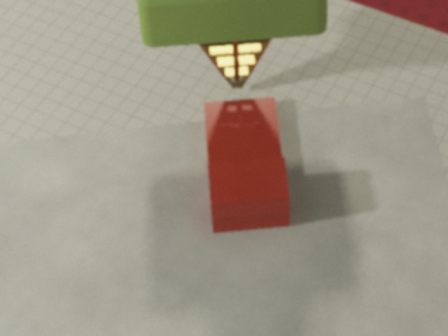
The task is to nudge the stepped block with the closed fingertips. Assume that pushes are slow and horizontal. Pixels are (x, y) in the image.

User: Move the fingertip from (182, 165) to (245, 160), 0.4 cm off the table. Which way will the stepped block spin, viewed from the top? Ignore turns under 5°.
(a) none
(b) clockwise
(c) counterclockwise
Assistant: b
